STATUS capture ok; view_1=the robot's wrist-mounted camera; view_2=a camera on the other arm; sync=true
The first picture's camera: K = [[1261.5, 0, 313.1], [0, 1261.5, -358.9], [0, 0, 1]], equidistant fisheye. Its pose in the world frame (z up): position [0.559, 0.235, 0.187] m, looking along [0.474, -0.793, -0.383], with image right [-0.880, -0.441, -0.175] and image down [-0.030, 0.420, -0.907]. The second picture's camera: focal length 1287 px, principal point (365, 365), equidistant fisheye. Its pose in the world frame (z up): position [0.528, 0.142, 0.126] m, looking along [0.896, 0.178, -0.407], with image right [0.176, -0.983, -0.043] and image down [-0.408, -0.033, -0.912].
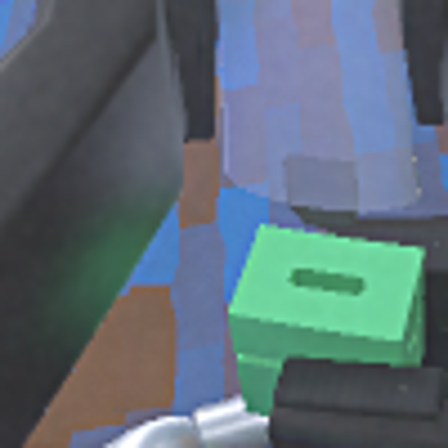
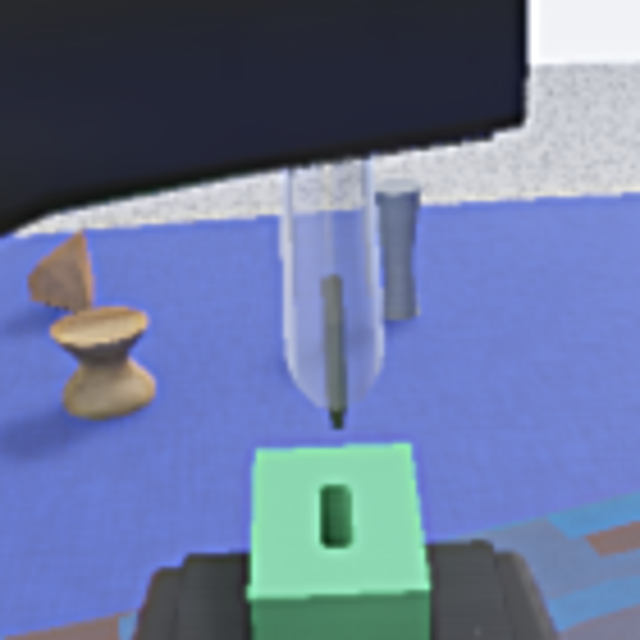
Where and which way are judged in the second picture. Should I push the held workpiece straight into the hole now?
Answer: Yes. It's lined up and straight, so push it straight in.
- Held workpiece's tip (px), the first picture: (324, 225)
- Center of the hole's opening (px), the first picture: (327, 281)
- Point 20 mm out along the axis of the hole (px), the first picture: (318, 166)
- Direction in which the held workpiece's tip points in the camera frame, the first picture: [0.06, 0.91, 0.40]
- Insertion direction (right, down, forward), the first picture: [0.05, 0.91, 0.40]
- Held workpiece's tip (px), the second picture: (337, 415)
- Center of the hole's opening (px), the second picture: (335, 515)
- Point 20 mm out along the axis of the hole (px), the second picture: (326, 298)
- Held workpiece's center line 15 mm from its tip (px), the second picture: (329, 239)
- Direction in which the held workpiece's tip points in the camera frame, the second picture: [0.03, 0.86, 0.51]
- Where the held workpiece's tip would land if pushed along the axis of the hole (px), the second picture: (341, 515)
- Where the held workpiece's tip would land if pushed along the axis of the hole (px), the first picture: (328, 278)
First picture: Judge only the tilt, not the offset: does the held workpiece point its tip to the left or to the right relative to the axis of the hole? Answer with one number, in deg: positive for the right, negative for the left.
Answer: 0
